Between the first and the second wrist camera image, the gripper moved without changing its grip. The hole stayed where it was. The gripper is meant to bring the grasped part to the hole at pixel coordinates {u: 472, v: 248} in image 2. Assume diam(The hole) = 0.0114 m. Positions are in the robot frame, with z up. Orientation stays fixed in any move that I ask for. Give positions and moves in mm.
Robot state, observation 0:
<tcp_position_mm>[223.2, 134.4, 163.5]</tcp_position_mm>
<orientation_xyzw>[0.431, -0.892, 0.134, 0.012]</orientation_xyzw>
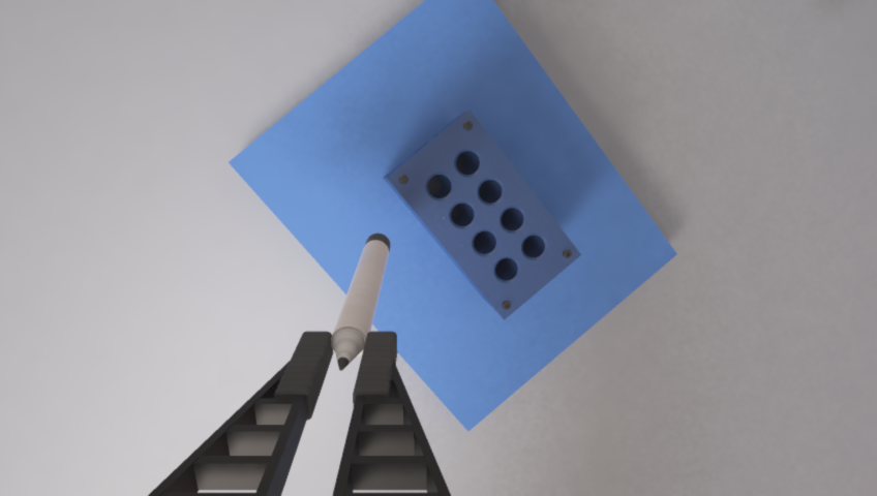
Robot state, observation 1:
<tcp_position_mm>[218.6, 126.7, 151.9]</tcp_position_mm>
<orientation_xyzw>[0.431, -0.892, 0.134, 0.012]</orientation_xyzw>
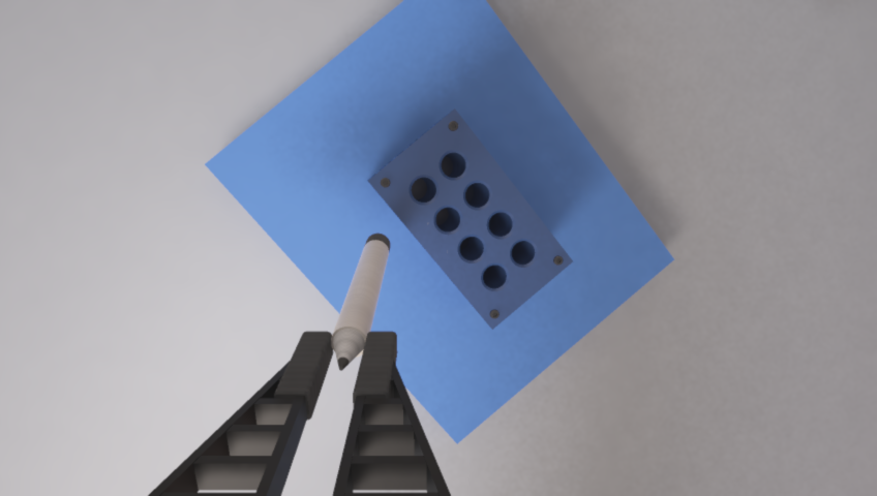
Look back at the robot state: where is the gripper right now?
[218.6, 126.7, 151.9]
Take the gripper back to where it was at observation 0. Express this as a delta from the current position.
[4.6, 7.7, 11.6]
